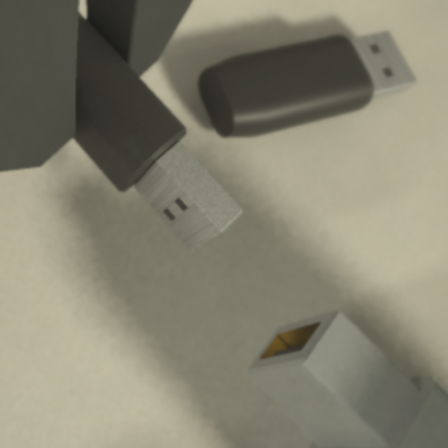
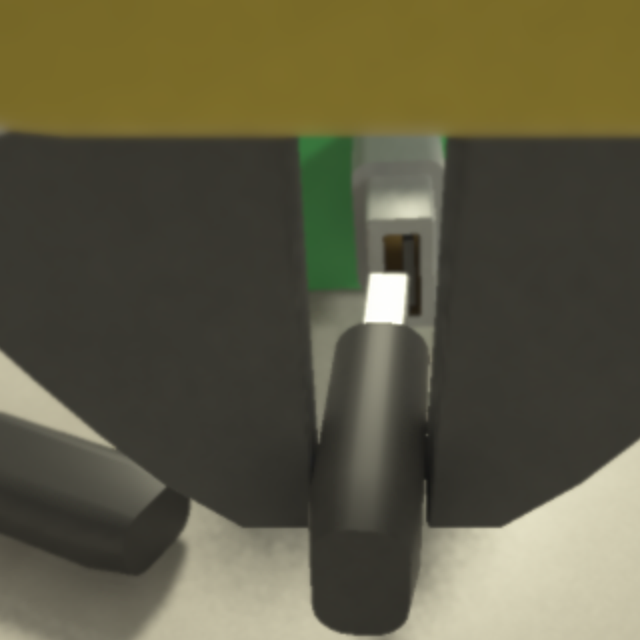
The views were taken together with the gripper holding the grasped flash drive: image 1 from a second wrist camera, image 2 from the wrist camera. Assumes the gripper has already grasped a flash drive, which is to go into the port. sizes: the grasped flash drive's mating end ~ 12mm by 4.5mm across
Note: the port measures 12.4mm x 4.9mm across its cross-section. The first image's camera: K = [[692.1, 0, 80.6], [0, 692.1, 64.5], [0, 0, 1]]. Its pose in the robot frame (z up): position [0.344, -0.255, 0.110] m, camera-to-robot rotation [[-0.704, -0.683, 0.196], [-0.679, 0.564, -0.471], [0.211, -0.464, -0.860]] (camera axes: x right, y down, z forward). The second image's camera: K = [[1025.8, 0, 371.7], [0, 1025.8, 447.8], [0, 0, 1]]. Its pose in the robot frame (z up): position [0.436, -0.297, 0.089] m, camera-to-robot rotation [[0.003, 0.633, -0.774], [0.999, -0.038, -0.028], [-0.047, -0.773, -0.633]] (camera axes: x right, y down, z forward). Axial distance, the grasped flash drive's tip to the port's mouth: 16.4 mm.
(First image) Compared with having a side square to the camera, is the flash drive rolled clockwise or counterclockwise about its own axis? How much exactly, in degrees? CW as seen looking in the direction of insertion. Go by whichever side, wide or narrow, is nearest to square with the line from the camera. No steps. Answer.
Counterclockwise, 24 deg
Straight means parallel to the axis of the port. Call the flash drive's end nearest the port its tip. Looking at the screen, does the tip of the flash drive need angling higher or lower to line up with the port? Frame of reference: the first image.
Higher
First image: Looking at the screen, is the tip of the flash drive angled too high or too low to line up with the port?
Too low
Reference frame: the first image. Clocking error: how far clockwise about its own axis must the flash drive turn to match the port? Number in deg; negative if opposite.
-3
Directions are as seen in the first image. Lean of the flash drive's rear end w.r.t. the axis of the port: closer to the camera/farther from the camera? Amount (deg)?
Farther, 2 deg
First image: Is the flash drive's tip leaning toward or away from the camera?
It's leaning toward the camera.
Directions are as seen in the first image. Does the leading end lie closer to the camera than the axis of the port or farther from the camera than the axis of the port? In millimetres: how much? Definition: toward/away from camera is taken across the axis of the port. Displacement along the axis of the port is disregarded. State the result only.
Closer, 3 mm
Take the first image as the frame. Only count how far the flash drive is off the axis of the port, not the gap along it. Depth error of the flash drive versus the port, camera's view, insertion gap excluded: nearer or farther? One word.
nearer
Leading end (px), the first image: (216, 232)
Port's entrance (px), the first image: (288, 341)
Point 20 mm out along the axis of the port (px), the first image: (177, 230)
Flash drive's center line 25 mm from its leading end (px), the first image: (91, 93)
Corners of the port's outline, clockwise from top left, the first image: (277, 333), (322, 320), (301, 350), (258, 360)
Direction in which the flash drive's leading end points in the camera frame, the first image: [0.65, 0.72, -0.22]
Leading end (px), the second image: (388, 319)
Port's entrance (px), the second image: (402, 276)
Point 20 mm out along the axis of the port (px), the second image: (407, 364)
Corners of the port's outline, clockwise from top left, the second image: (382, 234), (420, 233), (422, 316), (385, 318)
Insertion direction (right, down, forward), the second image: [0.00, -0.63, 0.77]
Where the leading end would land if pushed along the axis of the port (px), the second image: (386, 250)
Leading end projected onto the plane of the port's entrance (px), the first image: (311, 326)
